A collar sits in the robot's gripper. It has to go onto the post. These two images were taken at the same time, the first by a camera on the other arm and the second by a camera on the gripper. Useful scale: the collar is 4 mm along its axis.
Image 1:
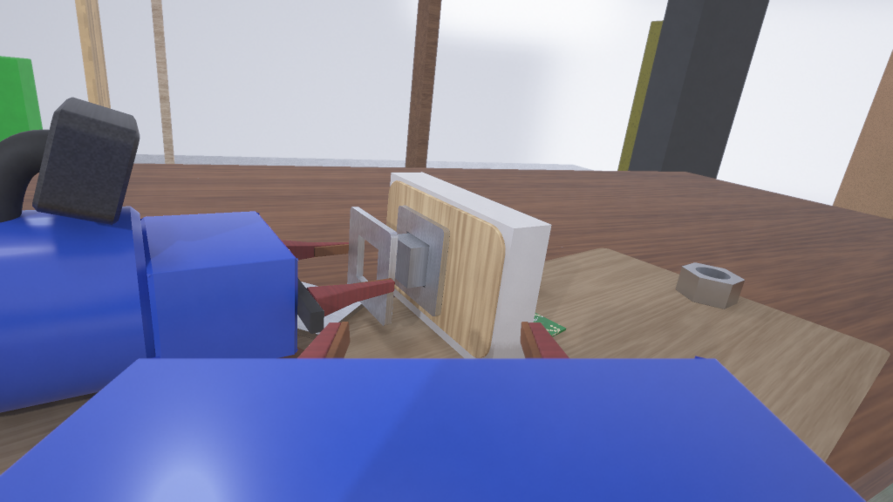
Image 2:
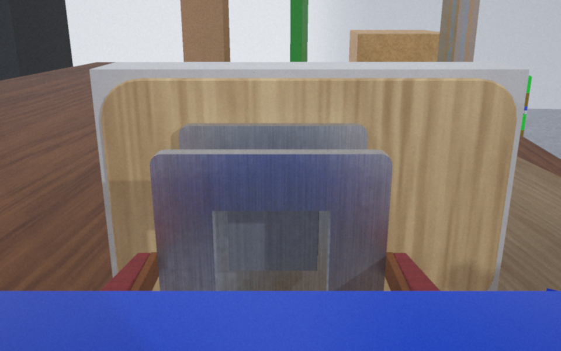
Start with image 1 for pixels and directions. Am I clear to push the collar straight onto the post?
Yes. It's lined up and straight, so push it straight on.
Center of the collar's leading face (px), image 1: [373, 263]
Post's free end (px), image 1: [398, 261]
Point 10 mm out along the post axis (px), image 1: [382, 263]
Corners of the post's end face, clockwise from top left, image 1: [390, 234], [410, 248], [407, 288], [388, 272]
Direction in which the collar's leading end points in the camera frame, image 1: [0.84, -0.09, 0.54]
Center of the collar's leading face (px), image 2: [272, 255]
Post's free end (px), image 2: [273, 230]
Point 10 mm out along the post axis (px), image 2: [272, 247]
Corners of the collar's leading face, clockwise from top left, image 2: [153, 149], [389, 149], [375, 349], [169, 349]
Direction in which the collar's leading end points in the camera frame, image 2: [0.00, -0.30, 0.95]
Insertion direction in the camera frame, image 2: [0.00, -0.30, 0.96]
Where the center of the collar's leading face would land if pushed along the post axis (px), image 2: [273, 228]
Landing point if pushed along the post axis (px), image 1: [398, 260]
